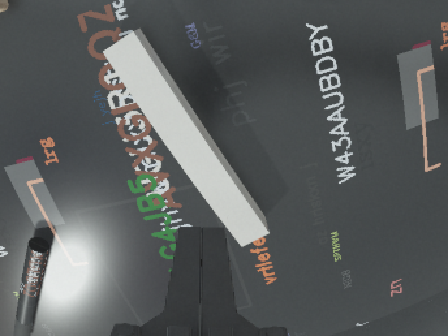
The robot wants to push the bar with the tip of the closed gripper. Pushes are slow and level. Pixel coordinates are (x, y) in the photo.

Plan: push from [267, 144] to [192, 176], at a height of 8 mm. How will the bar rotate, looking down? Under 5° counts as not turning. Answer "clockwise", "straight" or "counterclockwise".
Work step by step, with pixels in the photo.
In the photo, it goes mostly left.
The center of mass is at [193, 146].
The push's line passes below the center of mass.
Pushing left, below the center of mass, turns it clockwise.
Answer: clockwise
